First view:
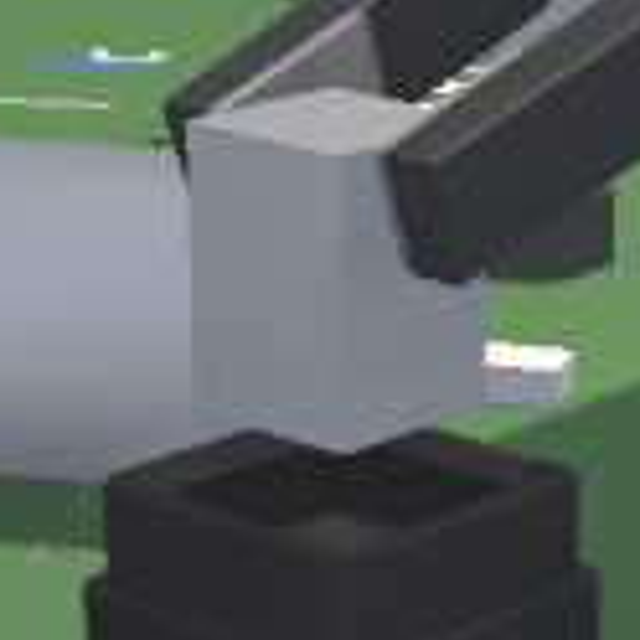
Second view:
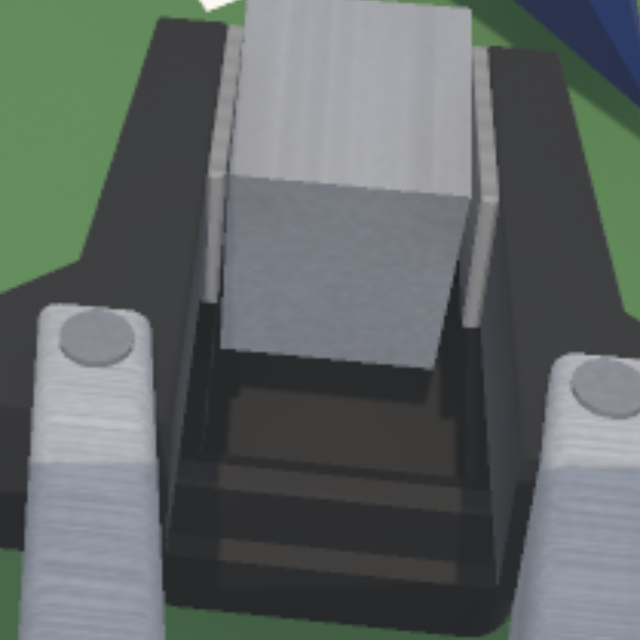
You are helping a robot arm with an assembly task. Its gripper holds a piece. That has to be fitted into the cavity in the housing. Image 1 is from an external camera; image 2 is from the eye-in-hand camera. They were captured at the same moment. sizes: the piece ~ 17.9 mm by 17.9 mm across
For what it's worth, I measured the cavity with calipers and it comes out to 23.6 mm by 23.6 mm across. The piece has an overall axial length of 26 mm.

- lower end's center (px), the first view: (340, 408)
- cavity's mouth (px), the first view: (343, 474)
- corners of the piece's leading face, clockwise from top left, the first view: (193, 410), (337, 365), (484, 406), (342, 454)
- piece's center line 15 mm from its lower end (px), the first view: (338, 243)
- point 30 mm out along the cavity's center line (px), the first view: (338, 148)
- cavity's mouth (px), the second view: (345, 332)
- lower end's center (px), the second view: (331, 266)
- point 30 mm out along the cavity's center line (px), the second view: (373, 135)
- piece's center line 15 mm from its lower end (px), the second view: (344, 169)
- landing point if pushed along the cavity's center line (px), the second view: (326, 309)
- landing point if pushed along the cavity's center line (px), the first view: (341, 485)
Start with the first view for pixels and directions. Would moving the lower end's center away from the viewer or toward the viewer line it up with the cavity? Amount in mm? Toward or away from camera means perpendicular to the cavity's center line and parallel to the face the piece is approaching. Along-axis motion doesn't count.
away, 2.8 mm
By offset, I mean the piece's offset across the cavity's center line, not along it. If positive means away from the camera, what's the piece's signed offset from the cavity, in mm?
-2.8 mm
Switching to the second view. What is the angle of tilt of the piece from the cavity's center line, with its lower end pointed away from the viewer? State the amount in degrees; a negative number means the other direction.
0
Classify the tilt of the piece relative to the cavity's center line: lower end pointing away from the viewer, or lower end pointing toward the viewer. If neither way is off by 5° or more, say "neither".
neither
